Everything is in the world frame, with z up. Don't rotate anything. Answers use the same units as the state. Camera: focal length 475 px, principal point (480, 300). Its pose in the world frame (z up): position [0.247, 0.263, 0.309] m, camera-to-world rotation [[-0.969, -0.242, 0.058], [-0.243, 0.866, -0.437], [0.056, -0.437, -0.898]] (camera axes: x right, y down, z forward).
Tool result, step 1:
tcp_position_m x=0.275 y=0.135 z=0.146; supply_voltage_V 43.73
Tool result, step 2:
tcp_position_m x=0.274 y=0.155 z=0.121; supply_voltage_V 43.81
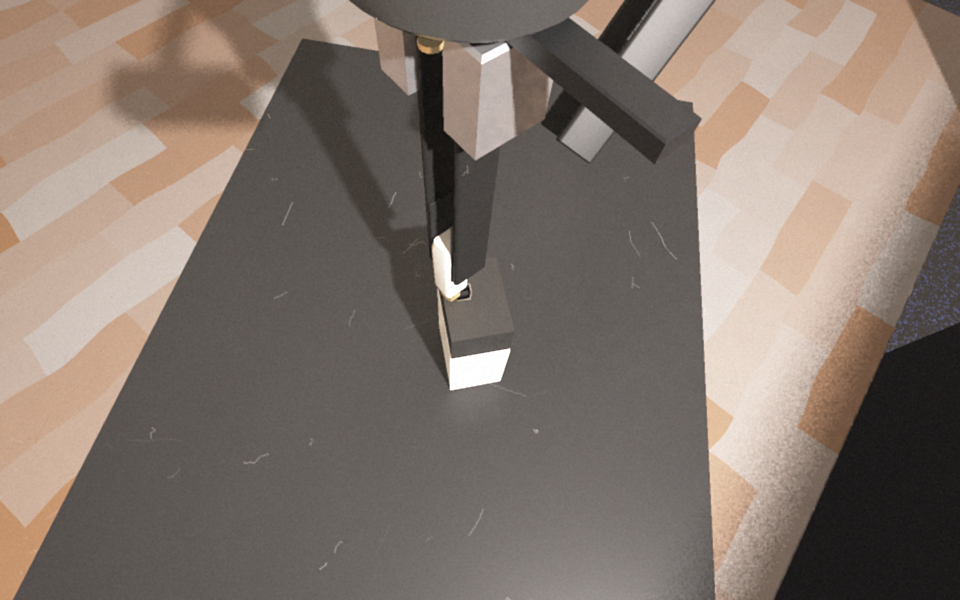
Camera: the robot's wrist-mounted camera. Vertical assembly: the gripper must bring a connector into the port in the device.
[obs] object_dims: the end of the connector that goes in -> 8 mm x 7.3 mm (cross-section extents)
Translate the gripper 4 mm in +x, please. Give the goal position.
x=0.278 y=0.155 z=0.121

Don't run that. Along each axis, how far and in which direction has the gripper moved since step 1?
x=-0.001 y=0.020 z=-0.025

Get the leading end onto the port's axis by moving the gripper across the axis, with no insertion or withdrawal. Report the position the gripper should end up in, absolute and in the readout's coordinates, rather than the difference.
x=0.269 y=0.152 z=0.121
